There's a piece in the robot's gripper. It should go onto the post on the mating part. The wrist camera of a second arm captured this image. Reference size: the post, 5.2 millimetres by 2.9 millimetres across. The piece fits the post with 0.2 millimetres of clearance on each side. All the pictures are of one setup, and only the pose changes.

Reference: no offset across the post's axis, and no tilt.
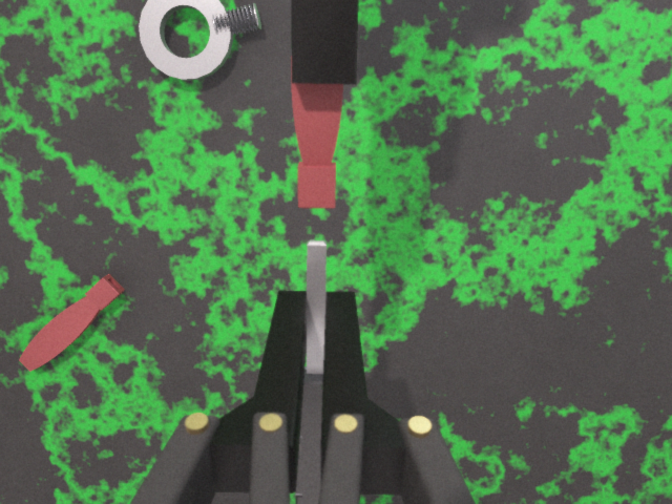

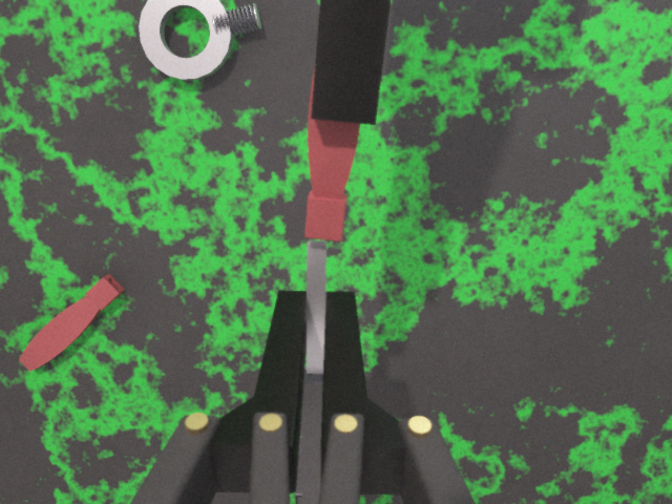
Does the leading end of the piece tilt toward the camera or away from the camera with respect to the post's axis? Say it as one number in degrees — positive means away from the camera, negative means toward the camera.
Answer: 2
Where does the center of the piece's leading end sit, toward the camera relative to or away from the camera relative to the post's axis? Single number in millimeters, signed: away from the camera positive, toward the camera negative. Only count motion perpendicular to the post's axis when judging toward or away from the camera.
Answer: -3
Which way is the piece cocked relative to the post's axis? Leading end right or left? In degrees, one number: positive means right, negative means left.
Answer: -5

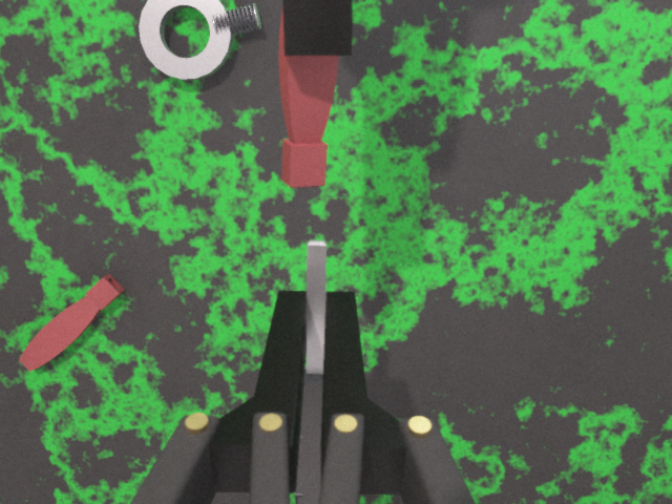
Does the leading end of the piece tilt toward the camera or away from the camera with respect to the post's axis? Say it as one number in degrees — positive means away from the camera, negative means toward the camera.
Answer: 3
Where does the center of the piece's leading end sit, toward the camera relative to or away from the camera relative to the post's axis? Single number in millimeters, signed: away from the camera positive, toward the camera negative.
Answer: -1
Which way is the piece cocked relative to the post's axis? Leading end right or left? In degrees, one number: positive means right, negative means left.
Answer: -2

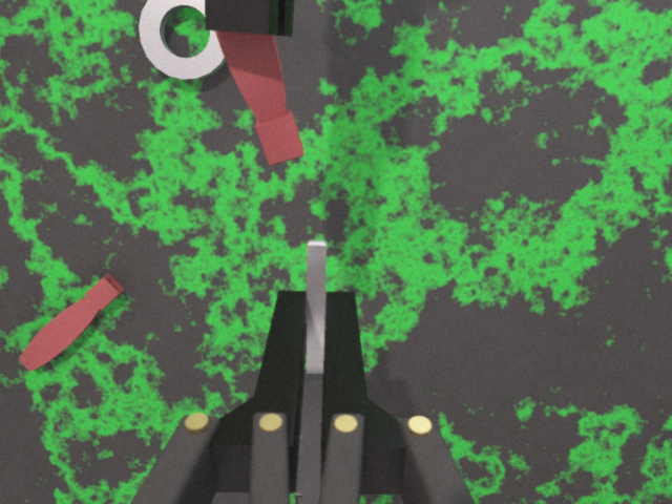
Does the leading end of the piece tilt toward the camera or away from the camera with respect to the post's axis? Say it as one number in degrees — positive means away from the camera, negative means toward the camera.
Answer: 6
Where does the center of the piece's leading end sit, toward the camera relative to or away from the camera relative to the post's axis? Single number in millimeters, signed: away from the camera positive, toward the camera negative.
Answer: 4
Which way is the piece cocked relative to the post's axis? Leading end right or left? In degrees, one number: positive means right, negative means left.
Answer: 17

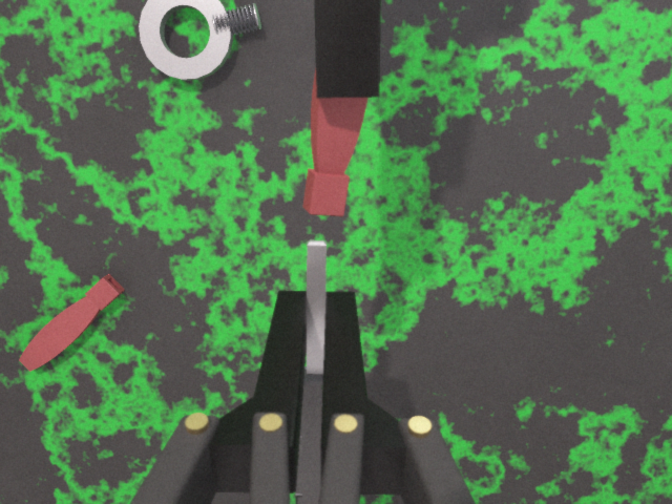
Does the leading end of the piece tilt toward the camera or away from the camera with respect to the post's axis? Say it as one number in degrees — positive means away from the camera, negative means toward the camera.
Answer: -1
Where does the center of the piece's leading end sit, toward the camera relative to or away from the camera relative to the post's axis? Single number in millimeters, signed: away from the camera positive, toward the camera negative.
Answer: 2
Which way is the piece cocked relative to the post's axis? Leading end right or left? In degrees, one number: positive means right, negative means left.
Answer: -7

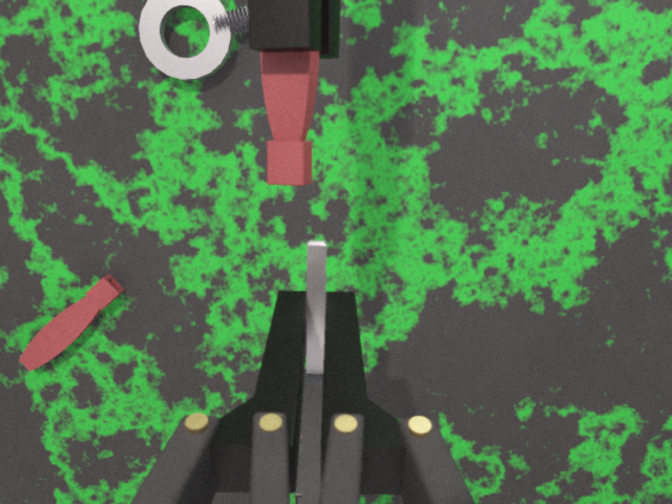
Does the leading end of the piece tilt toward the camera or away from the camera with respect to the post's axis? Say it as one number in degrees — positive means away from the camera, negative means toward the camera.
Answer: -8
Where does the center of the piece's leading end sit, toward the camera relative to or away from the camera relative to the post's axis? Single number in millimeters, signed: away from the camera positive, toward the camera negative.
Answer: -4
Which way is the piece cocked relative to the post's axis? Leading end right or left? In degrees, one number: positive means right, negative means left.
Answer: 0

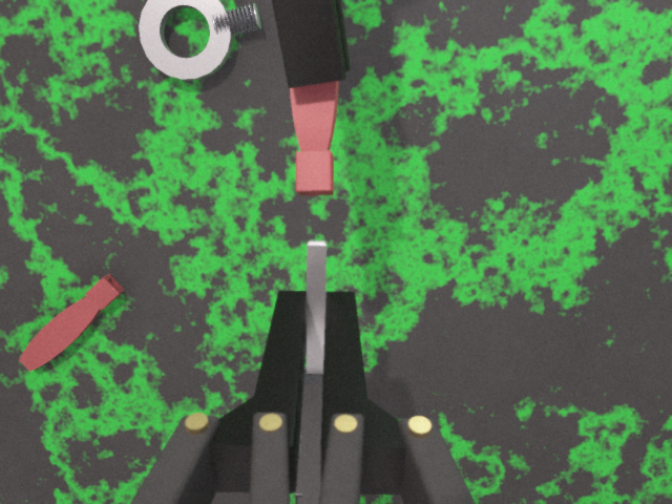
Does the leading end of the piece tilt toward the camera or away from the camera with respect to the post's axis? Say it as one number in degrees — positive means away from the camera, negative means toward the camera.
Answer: -23
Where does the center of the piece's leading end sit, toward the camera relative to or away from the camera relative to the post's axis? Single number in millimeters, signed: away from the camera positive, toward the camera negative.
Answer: 5
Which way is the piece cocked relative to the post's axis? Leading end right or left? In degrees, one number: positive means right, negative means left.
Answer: 1

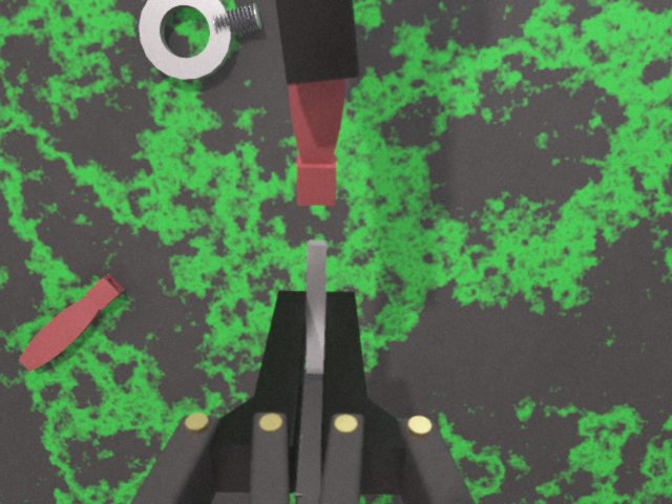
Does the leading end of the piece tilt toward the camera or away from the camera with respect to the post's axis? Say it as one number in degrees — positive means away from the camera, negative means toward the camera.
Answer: 15
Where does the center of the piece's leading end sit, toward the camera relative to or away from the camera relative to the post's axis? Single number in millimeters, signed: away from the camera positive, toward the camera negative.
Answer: -5
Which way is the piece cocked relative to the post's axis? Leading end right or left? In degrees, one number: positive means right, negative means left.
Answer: 0
